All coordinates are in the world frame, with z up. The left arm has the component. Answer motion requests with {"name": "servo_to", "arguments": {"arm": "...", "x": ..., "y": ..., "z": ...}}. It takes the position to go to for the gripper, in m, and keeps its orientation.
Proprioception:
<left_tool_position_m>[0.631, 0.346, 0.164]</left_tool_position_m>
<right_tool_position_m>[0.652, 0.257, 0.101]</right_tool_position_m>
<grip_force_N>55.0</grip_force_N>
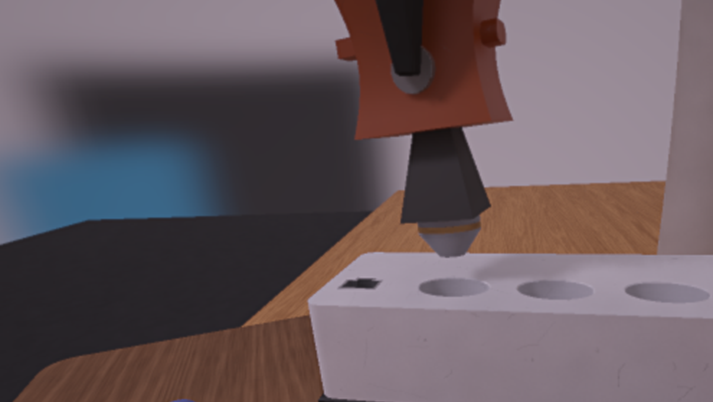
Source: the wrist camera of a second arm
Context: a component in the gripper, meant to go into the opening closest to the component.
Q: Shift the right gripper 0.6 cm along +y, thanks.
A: {"name": "servo_to", "arguments": {"arm": "right", "x": 0.652, "y": 0.263, "z": 0.101}}
